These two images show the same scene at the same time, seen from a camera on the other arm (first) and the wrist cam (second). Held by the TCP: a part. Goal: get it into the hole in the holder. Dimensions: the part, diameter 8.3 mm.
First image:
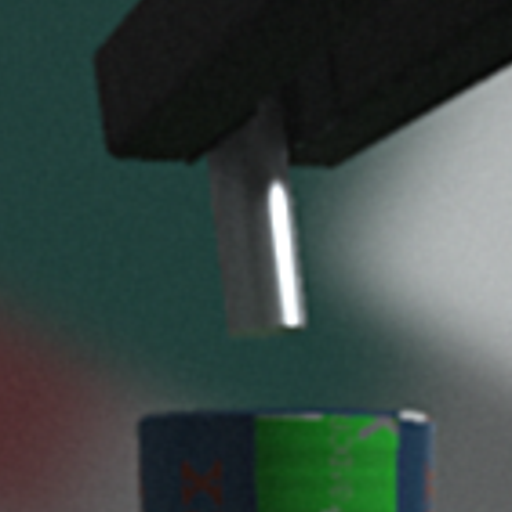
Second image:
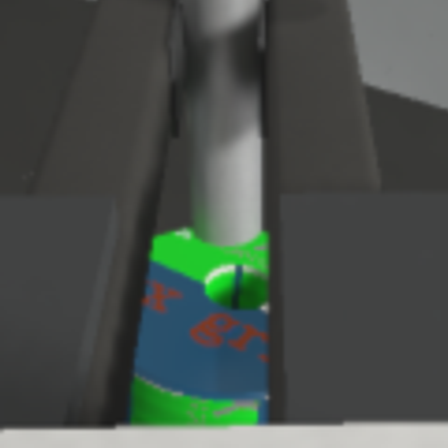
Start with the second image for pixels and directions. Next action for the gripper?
Swing the part's tail end 6.0 degrees right and 2.5 degrees to the near side, pivoting on its leading end. Shift the part 2 mm right and 1 mm to the far side. Then slide it straight in.
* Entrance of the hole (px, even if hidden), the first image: [285, 420]
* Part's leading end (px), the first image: [267, 331]
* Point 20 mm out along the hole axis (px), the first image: [284, 229]
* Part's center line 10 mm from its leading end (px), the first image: [255, 233]
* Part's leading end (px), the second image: [226, 226]
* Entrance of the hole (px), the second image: [240, 287]
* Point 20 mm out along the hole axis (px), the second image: [255, 148]
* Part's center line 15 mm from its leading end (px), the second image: [223, 113]
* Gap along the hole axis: 9 mm
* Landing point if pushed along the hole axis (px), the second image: [220, 288]
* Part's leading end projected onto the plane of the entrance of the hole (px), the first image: [268, 419]
